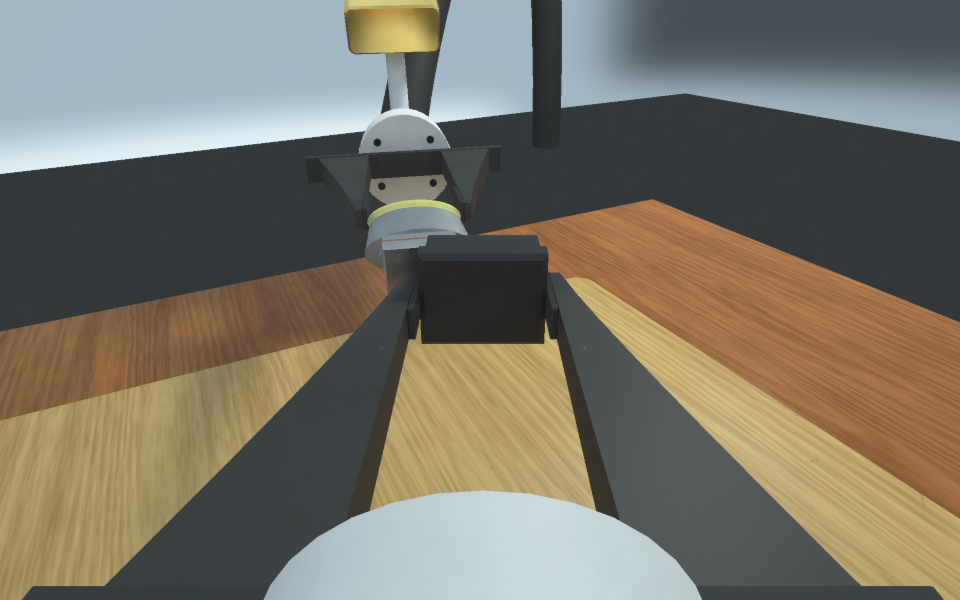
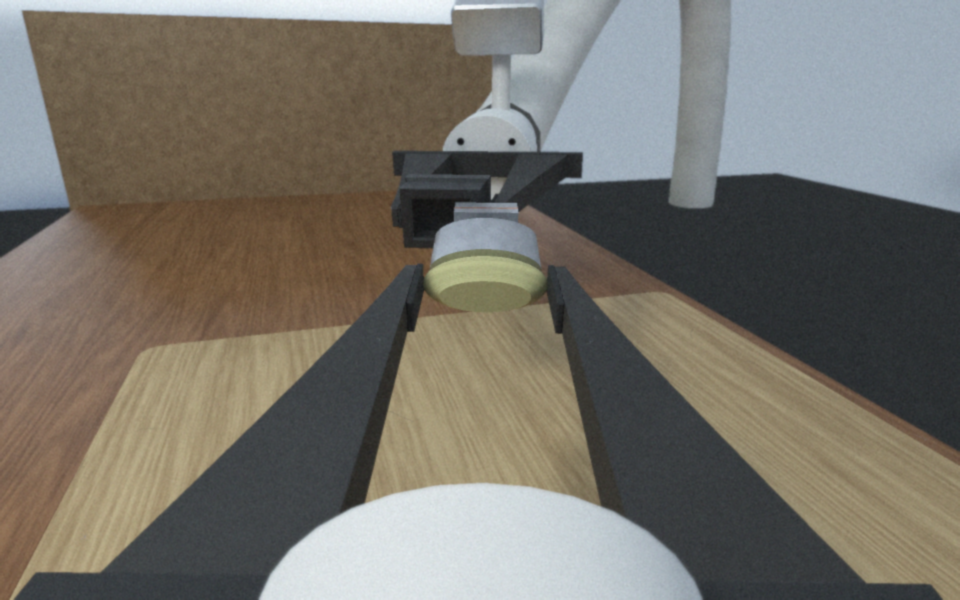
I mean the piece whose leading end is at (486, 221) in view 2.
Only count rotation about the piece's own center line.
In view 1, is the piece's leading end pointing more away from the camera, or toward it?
Toward

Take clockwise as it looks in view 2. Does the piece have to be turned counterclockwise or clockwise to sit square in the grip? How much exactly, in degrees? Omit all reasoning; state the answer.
0 deg
